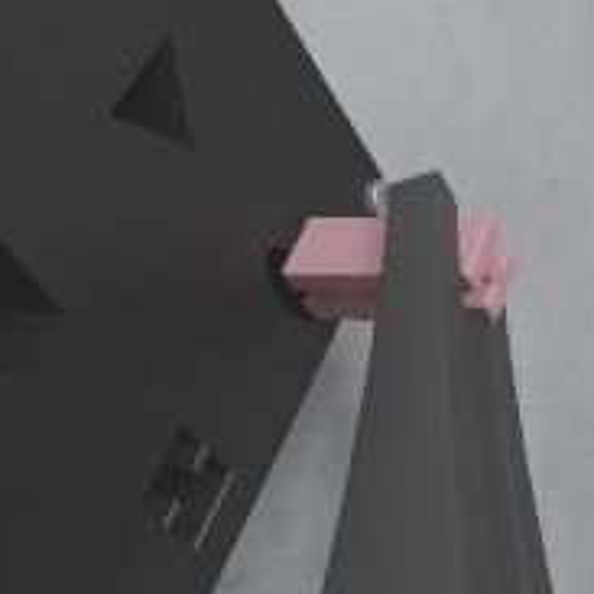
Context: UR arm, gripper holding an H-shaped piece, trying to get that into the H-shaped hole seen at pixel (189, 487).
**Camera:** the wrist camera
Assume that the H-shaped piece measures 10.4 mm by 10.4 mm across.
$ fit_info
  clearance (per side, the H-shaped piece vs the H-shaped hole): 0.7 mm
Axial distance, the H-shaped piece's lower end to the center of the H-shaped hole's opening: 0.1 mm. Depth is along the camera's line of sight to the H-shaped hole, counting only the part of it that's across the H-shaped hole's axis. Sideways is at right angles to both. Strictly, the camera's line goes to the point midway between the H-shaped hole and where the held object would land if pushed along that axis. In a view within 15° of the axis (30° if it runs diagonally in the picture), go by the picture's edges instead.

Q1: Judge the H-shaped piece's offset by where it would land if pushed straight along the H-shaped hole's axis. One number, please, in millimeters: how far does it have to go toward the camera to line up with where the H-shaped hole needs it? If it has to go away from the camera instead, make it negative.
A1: +21 mm
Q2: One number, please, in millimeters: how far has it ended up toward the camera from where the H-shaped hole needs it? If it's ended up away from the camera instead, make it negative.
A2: -21 mm
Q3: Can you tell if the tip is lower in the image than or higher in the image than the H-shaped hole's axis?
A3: Higher
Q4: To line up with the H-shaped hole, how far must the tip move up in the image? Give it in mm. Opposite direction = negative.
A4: -32
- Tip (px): (309, 268)
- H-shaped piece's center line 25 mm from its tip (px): (462, 268)
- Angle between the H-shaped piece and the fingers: 69.7 deg
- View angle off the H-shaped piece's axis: 53.6 deg
